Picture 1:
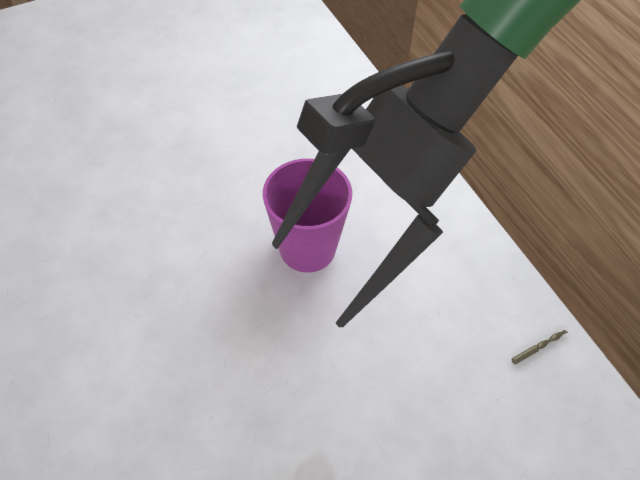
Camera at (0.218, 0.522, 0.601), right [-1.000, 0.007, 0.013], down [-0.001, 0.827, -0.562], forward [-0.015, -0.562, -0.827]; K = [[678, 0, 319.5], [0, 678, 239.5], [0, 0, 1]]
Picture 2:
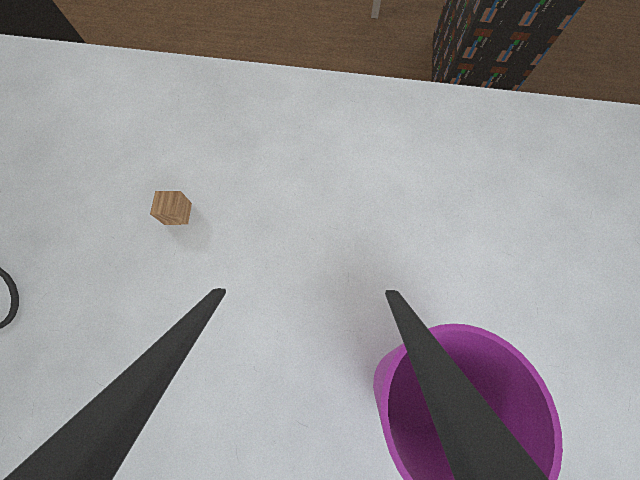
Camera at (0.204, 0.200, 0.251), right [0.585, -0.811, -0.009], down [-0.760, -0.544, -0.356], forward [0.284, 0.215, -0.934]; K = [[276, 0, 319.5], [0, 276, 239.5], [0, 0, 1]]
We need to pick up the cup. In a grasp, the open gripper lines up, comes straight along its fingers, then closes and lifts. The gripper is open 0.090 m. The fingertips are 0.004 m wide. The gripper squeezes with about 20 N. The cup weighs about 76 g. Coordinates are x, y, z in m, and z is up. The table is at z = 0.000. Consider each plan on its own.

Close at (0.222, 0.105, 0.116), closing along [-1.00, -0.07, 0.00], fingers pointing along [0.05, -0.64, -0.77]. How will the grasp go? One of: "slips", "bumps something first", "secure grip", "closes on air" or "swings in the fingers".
closes on air

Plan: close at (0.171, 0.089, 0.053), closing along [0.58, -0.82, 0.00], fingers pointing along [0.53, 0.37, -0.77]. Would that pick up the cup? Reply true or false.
false
